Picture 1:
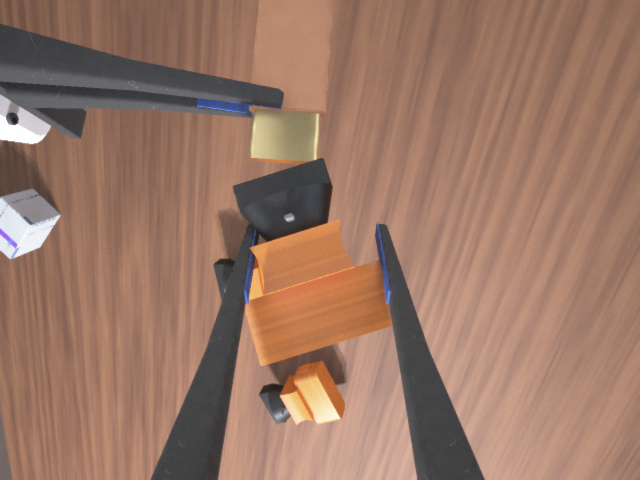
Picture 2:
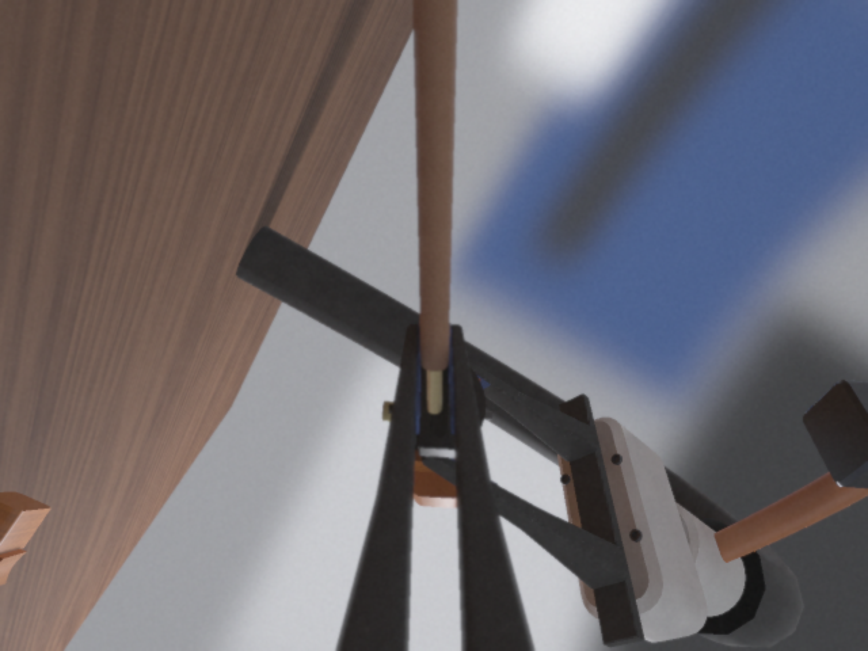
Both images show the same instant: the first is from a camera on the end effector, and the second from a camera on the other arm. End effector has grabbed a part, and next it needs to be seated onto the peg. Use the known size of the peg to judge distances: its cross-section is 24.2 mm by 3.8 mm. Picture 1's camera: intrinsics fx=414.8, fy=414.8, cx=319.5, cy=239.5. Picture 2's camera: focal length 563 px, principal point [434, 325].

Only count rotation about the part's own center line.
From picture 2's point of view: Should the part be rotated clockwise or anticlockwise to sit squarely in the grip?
anticlockwise
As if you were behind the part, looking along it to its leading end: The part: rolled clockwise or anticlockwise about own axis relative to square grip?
anticlockwise
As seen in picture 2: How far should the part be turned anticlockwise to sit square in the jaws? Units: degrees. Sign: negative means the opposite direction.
+3.7
